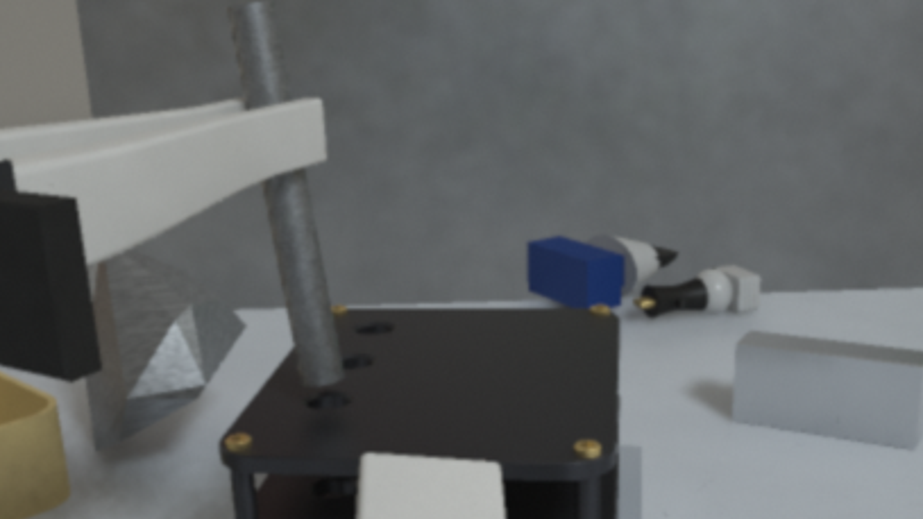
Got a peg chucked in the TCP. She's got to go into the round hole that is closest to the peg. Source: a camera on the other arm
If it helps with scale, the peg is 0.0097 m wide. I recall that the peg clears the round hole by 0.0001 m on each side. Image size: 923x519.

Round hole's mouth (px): (328, 400)
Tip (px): (322, 380)
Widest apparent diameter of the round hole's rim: 44 px
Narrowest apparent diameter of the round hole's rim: 15 px
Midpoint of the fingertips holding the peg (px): (292, 126)
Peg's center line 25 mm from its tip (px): (301, 270)
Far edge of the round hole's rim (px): (327, 392)
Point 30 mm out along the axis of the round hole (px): (318, 270)
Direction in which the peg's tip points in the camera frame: [0.16, 0.95, 0.28]
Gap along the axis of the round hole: 5.3 mm
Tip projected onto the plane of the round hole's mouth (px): (324, 402)
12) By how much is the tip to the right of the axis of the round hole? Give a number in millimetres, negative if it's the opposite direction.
-0.9
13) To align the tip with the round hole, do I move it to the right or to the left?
Right
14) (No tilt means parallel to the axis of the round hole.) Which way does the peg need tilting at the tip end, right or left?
Left
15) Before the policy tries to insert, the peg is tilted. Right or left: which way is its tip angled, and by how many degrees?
Right, 6 degrees
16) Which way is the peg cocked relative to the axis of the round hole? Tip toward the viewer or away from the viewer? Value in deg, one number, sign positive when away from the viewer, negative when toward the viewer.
-5
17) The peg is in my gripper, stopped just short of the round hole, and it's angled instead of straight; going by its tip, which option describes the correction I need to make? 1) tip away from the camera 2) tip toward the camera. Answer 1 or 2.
1
